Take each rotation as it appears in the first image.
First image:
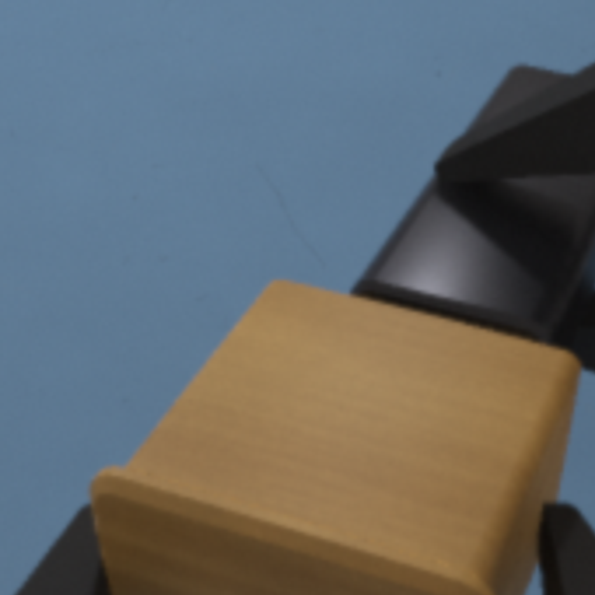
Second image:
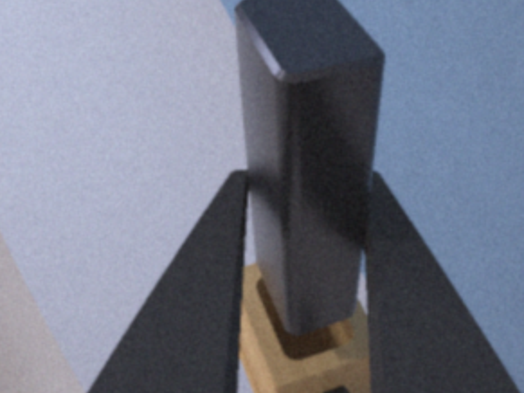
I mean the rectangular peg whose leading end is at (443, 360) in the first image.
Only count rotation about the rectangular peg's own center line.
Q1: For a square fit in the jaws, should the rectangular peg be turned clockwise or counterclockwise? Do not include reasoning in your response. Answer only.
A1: counterclockwise

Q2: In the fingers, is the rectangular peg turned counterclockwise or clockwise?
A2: clockwise
